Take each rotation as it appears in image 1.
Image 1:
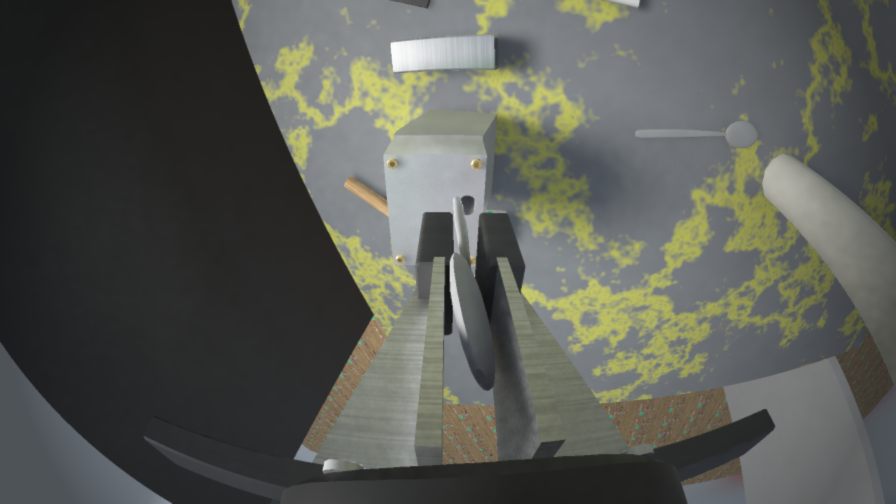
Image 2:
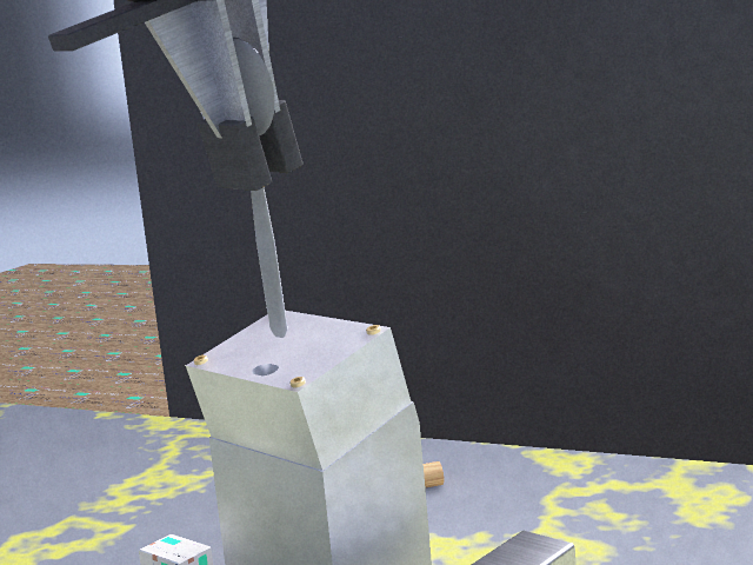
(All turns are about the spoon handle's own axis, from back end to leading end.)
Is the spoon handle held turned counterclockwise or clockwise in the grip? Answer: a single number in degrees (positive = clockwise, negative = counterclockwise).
-19.8
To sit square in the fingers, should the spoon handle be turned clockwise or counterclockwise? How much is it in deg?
Clockwise, 19.8°
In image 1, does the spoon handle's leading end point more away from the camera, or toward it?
Away
